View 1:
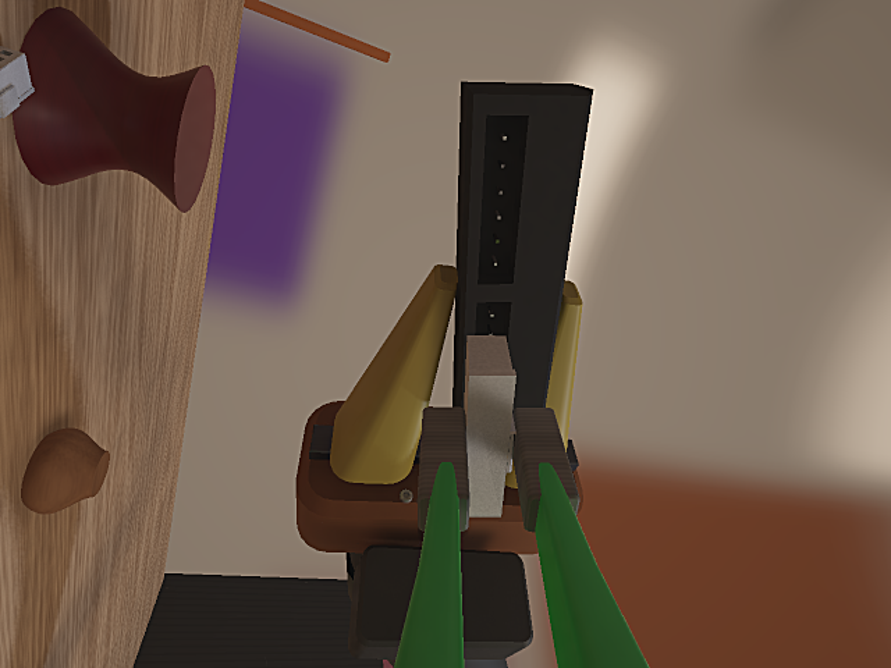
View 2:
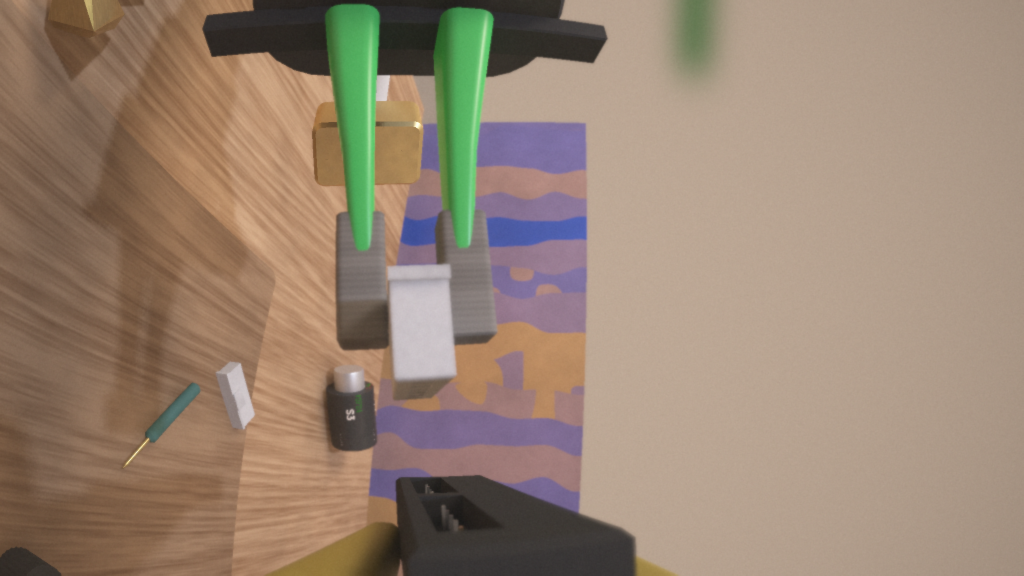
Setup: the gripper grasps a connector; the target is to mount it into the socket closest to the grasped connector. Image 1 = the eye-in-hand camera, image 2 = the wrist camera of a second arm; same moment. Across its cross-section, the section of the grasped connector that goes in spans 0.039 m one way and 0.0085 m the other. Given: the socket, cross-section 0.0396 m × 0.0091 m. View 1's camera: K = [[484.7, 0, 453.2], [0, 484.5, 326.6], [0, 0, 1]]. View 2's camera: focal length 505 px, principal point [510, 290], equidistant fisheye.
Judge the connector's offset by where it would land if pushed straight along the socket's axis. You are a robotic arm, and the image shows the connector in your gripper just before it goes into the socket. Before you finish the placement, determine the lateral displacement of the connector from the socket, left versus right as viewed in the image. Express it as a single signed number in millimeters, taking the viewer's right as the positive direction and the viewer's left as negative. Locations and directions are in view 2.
-5 mm
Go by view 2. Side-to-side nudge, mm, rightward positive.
5 mm
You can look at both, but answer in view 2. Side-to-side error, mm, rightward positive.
-5 mm
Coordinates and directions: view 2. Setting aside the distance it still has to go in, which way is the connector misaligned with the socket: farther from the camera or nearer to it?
Farther
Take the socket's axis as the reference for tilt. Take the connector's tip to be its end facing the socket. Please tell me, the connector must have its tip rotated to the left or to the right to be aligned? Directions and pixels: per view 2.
To the left.
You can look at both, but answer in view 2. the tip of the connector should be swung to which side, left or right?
left
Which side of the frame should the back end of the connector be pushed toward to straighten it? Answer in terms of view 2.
Right
